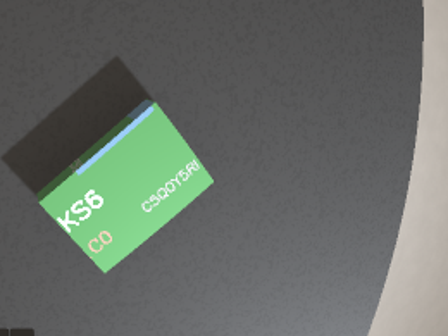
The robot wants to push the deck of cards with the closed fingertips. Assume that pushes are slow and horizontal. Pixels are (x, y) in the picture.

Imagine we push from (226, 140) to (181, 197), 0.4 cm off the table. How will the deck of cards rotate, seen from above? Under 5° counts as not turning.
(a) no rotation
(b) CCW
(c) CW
c
